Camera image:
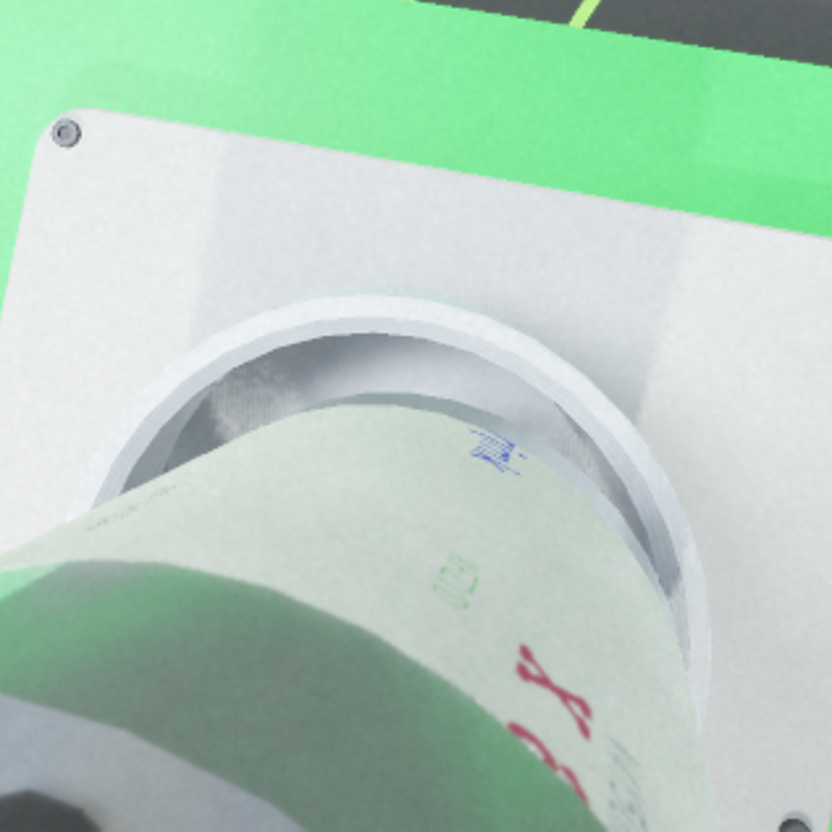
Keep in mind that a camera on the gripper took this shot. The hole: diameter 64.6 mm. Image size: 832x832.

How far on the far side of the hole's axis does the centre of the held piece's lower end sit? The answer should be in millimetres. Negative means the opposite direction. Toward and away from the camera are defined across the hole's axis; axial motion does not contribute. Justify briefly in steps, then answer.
Leading end at x=403, y=656, hole at x=371, y=627
Gap along the axis ≈ 4.9 mm
Pushed straight in, it lands at x=403, y=639
Its miss has a component of 9.4 px farther from the camera
Scale that way ≈ 9.31 px/mm
Offset = 9.4 / 9.31 = 1.0 mm
Answer: 1.0

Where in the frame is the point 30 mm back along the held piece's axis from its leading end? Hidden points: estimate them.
x=333, y=802

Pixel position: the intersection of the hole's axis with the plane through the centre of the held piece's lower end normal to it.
x=369, y=644
